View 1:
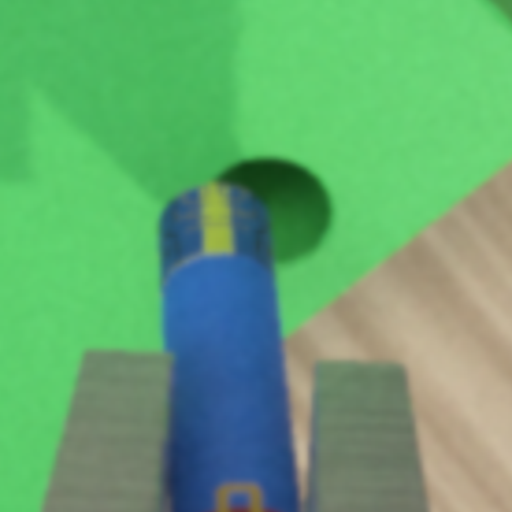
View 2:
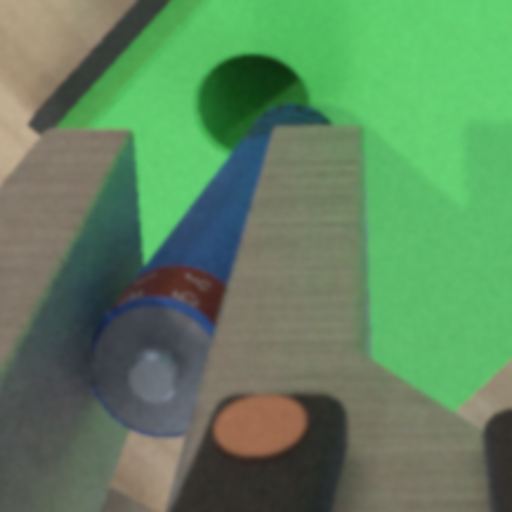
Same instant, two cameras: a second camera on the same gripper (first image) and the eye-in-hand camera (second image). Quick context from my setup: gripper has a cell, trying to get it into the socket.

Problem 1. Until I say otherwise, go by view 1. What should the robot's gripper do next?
Swing the cell's rear end 6 degrees left and 9 degrees towards the camera, pivoting on its leading end. Shift the cell 5.1 mm right and 2.1 mm away from the camera. Then push it straight in.
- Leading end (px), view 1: (213, 223)
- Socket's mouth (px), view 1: (268, 214)
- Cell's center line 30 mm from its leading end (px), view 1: (232, 468)
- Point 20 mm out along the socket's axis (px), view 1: (264, 335)
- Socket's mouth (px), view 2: (253, 107)
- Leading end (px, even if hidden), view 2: (295, 151)
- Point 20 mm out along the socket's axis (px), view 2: (221, 208)
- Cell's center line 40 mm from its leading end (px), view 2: (175, 342)
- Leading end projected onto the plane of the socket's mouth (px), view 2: (301, 125)
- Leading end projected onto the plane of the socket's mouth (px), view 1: (215, 192)
